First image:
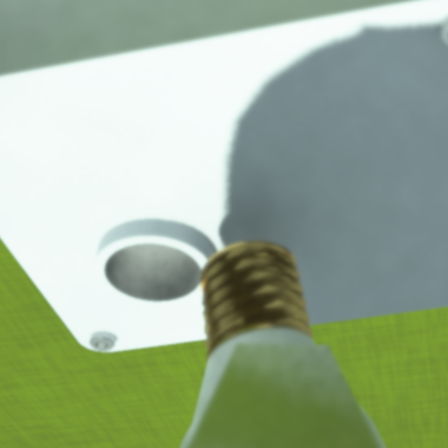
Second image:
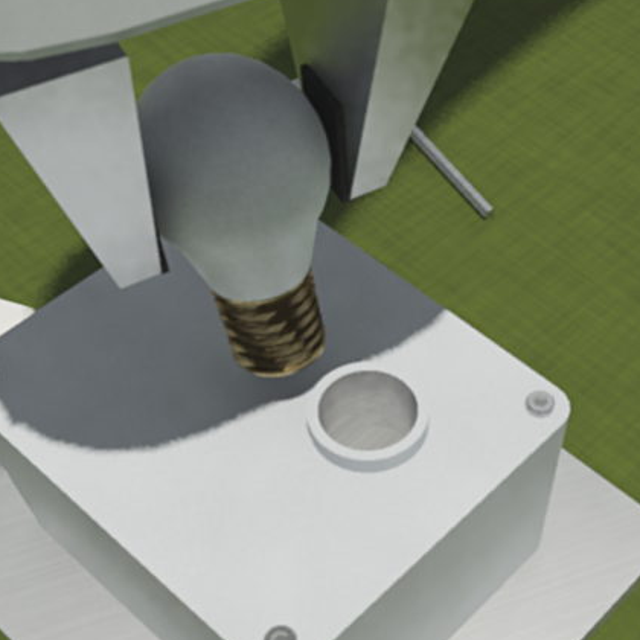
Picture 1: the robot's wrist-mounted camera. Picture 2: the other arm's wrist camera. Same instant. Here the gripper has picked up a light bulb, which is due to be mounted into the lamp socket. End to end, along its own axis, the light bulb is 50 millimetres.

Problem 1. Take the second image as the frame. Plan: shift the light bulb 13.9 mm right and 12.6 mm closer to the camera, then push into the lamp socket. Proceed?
Not yet. Tilt the light bulb's rear end 5 degrees right and 8 degrees closer to the camera, pivoting on its leading end. Then make that move, and guide it straight in.
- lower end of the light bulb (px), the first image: (248, 269)
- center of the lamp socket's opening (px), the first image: (153, 273)
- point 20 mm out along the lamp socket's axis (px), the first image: (136, 379)
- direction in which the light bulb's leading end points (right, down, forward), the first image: [-0.18, -0.62, 0.76]
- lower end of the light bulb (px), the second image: (279, 345)
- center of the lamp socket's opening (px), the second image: (368, 409)
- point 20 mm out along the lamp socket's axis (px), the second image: (363, 332)
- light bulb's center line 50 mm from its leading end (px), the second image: (203, 68)
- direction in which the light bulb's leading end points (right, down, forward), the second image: [0.06, 0.60, 0.80]
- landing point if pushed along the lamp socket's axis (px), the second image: (282, 361)
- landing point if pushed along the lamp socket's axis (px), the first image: (249, 249)
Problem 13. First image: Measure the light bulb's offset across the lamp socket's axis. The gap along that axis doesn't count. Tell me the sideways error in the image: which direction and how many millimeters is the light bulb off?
Right, 16.4 mm
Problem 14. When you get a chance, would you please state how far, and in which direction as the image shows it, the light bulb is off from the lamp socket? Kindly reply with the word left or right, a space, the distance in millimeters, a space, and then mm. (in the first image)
right 16.4 mm
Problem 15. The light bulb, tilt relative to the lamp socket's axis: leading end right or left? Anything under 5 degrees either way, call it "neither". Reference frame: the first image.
left
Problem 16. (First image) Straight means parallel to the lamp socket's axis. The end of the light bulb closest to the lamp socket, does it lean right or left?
It leans left.
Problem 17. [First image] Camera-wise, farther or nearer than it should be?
Nearer
